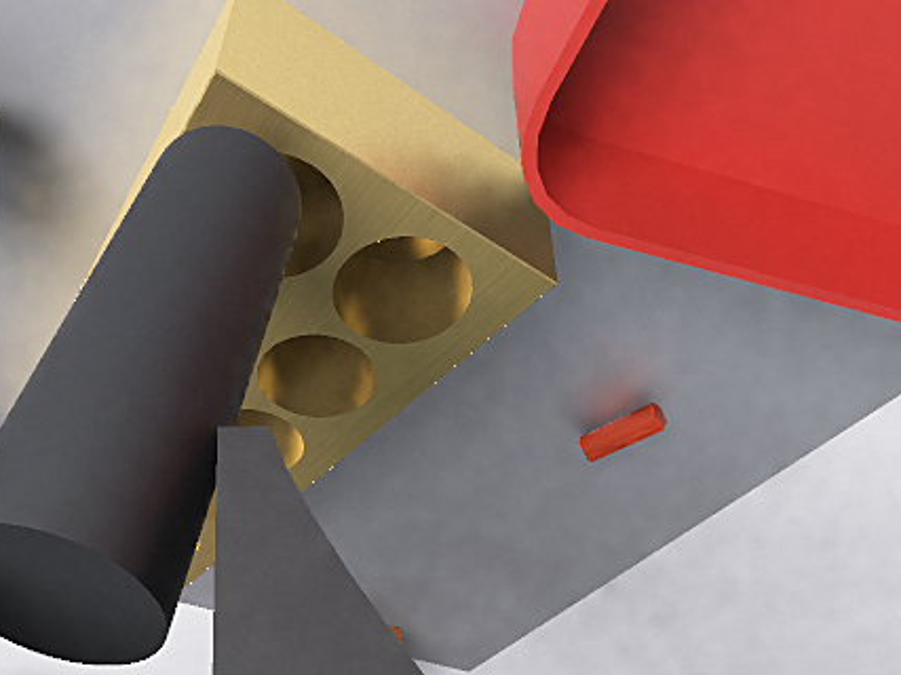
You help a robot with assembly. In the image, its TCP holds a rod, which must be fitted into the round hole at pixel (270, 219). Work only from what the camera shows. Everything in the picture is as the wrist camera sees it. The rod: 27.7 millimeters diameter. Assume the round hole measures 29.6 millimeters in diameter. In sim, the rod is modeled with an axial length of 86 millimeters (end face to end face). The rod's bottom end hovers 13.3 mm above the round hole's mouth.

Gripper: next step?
Swing the rod's rear end 6 deg right and 5 deg to the far side, pivoting on its tip. Shift the rod 0.88 cm right and 1.14 cm to the far side. Then push it straight in.
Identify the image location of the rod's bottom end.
(226, 203)
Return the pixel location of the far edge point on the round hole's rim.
(257, 276)
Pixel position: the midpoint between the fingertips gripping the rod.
(95, 447)
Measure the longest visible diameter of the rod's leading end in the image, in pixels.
158 px
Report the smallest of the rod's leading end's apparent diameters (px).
136 px
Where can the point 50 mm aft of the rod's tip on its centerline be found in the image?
(143, 387)
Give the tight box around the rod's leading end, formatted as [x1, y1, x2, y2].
[151, 125, 301, 270]
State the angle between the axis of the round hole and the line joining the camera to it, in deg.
37 deg
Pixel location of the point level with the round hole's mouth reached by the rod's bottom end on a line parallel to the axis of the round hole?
(235, 159)
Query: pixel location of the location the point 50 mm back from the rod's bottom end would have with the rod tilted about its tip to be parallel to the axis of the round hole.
(178, 417)
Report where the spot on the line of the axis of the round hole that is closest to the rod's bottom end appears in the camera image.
(262, 263)
